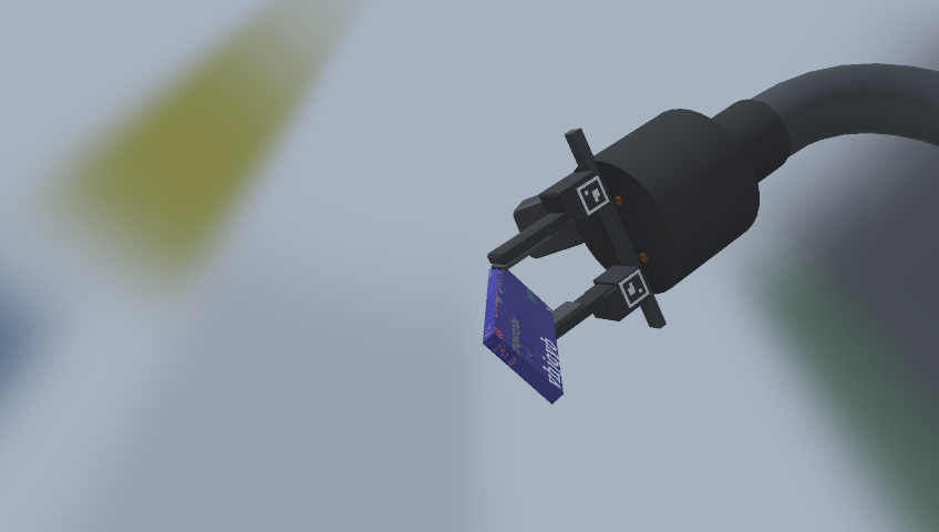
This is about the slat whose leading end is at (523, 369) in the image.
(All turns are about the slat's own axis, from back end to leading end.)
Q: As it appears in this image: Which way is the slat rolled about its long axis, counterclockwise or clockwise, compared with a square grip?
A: counterclockwise
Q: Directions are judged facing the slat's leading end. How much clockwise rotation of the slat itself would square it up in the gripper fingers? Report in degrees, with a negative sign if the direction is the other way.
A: 21.5
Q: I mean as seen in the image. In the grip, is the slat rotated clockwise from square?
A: no
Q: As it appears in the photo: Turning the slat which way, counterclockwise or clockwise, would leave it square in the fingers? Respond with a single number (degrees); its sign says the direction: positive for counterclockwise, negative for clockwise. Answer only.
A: -21.5
